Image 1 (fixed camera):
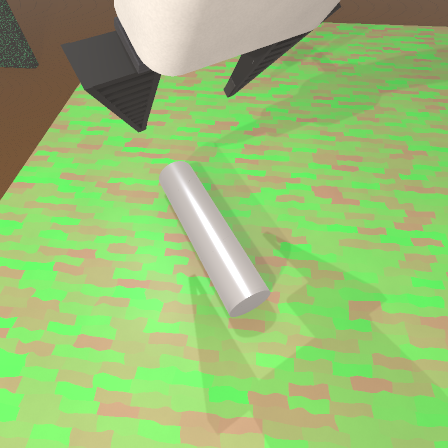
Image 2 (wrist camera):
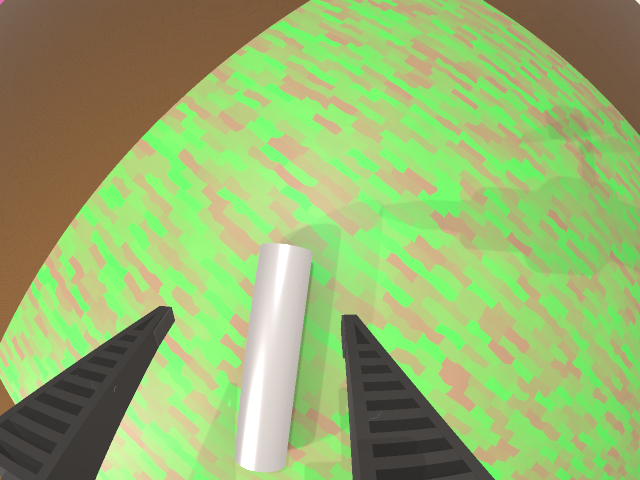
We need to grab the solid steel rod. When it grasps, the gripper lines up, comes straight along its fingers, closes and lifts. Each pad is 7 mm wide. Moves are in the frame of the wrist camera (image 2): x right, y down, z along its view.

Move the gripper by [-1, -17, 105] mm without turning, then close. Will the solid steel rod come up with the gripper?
No

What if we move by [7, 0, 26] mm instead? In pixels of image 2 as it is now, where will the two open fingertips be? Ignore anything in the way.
[210, 302] and [352, 306]

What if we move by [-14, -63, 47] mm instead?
[187, 175] and [307, 174]
